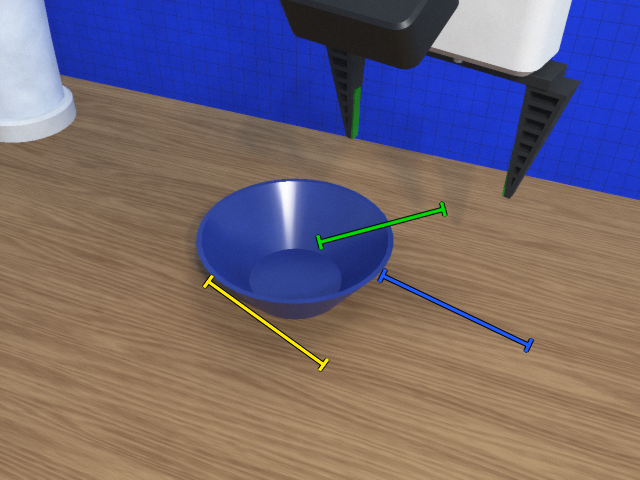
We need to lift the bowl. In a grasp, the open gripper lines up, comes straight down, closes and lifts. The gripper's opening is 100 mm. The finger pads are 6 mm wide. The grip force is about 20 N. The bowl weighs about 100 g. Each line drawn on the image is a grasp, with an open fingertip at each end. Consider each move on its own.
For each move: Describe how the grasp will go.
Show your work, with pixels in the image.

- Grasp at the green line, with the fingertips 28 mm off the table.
Open fingertips: (319, 242) and (443, 209)
Way in: clear.
The fingers overlap it by 16 mm from their tips.
Width at the pads: 15 mm
Once gripped, the pads press on it about 25° from head-on.
Weight: about 100 g
Center of mass: (295, 262), 57 mm horizontally from the middle of where it's gripped
That's more twist than the pads can resist.
Answer: It swings in the fingers, since they grip too far from its center of mass.

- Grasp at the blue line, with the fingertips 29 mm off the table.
Open fingertips: (382, 275) and (528, 345)
Way in: a finger hits the bowl at (383, 257).
Answer: A finger hits the bowl on the way in.
